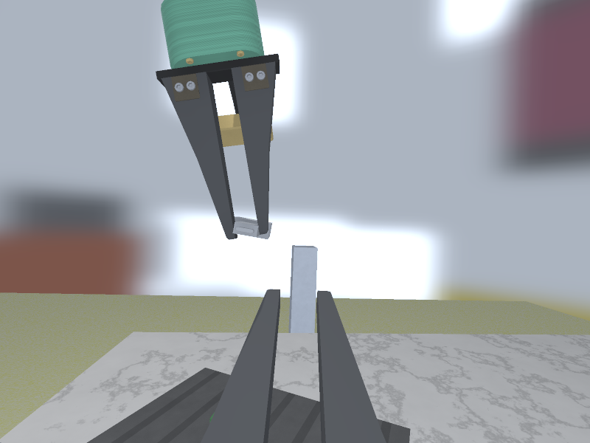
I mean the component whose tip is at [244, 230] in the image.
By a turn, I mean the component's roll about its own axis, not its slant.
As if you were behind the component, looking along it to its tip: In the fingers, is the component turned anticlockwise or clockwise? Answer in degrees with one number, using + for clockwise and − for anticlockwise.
-20
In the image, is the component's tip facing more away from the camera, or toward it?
toward
